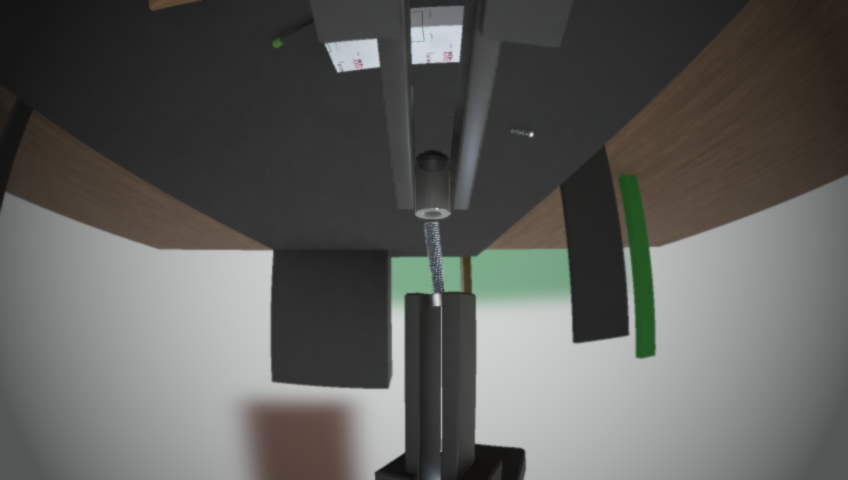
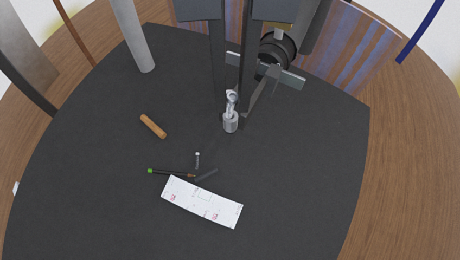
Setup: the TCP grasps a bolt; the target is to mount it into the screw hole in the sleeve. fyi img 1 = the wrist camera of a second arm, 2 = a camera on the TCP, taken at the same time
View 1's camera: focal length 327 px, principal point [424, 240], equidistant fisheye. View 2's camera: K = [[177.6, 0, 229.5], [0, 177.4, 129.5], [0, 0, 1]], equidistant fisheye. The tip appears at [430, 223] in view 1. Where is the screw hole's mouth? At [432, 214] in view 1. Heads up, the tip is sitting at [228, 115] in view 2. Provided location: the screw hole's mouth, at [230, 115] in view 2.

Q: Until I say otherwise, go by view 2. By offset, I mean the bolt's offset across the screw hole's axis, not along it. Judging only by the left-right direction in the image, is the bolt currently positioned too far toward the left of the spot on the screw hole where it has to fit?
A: Yes

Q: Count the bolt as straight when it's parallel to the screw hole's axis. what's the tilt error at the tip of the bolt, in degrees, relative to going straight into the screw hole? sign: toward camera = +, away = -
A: -5°
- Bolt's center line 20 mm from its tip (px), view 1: [436, 272]
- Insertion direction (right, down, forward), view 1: [0.00, -0.98, 0.22]
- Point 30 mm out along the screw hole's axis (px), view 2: [230, 95]
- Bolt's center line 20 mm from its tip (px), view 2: [230, 104]
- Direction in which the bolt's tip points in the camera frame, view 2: [-0.09, 0.36, 0.93]
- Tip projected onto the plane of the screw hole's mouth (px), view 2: [228, 117]
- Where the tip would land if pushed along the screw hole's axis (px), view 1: [430, 216]
